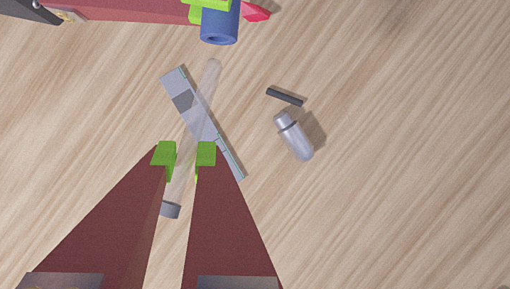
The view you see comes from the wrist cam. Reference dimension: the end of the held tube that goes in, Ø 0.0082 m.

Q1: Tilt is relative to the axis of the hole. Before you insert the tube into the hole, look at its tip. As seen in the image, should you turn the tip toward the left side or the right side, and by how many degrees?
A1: The left side, 12 degrees
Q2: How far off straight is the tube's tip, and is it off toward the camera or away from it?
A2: 4°, away from the camera
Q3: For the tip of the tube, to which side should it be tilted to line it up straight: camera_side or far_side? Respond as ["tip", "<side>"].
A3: ["tip", "camera_side"]
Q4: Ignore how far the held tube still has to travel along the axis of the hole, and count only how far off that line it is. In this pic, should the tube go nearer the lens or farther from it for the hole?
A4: Farther
